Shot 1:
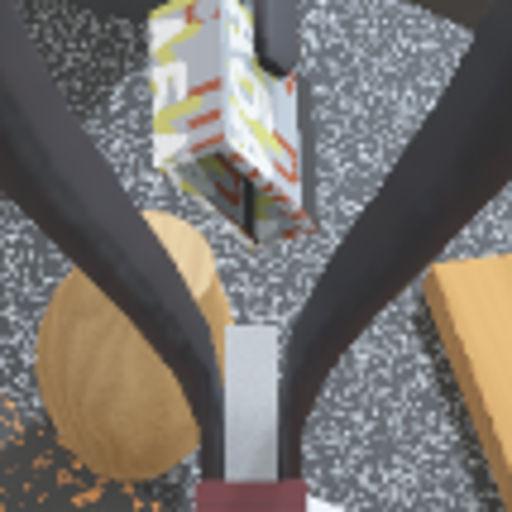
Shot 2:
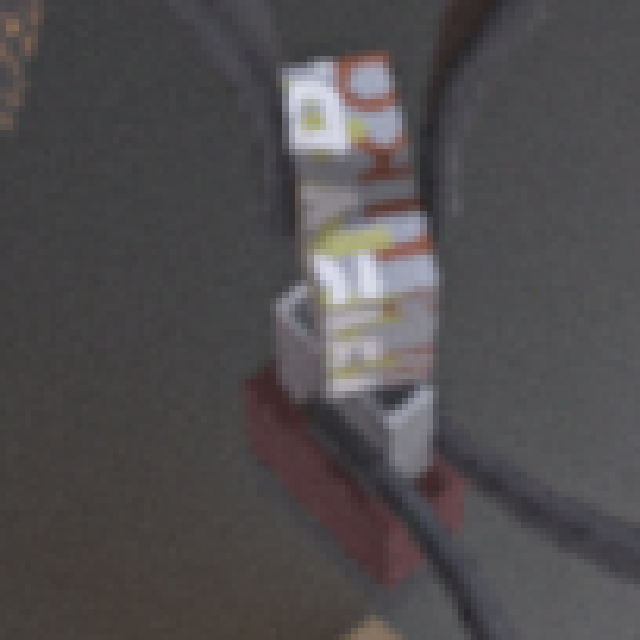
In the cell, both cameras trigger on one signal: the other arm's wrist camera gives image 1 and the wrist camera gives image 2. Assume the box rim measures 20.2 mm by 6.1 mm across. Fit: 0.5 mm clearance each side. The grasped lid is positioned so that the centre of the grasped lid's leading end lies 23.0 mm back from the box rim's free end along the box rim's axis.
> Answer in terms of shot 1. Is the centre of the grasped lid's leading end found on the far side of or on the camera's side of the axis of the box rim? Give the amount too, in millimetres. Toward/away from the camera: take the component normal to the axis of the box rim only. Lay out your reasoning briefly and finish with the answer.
Shot 1: leading end at (239, 200), box rim at (251, 367)
Shot 2: leading end at (356, 279), box rim at (353, 350)
Let g be the gap along the axis, d the offset away from shot 1's camera, and s the offset to the right in shot 1
s ≈ -1.5 mm
In shot 1 it looks 21.1 mm out along the axis: 0.87 g - 0.49 d = 21.1
In shot 2 it looks 7.3 mm out along the axis: 0.42 g + 0.68 d + 0.6 s = 7.3
Solving: g = 23.0 mm, d = -2.2 mm
Answer: Camera's side, 2.2 mm
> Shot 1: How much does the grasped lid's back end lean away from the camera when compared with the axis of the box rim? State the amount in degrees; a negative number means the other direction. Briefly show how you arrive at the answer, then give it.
Leading end at (239, 200)
20 mm back along its center line: (235, 68)
If it were straight, that would be at (240, 71)
The difference has a component of 3.4 px towards the camera
At about 5.11 px/mm, that's 3.4 / 5.11 = 0.7 mm
Its back end leans asin(0.7 / 20) = 2° that way, so its leading end points away from the camera
Answer: -2
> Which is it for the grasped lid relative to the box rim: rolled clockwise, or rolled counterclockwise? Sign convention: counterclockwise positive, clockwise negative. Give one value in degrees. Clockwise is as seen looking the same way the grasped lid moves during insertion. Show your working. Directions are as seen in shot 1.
Across its leading end, its midline runs from (205, 212) to (274, 187)
Matched to the box rim, that would run from (199, 201) to (279, 199)
So it's rolled about 31° clockwise
Answer: -31
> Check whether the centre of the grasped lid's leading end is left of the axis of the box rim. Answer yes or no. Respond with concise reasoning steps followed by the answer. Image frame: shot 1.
Leading end at (239, 200), box rim at (251, 367)
Gap along the axis ≈ 23.0 mm
Pushed straight on, it lands at (239, 358)
Its miss has a component of 12.1 px left
Scale that way ≈ 8.02 px/mm
Offset = 12.1 / 8.02 = 1.5 mm
Answer: Yes
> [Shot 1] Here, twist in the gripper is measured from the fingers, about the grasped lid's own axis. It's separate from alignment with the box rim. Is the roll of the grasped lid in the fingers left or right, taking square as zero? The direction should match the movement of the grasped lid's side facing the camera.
Right
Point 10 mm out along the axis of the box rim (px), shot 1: (251, 297)
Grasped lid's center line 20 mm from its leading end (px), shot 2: (355, 191)
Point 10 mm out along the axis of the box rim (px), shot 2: (353, 311)
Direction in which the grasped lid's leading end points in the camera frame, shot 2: [0.01, 0.32, 0.95]
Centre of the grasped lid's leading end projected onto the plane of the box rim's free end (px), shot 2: (357, 371)
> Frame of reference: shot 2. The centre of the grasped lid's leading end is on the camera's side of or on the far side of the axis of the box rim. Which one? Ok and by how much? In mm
Camera's side, 2.7 mm
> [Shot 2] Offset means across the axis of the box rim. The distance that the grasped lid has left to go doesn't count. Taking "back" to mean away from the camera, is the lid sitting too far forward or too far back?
too far forward
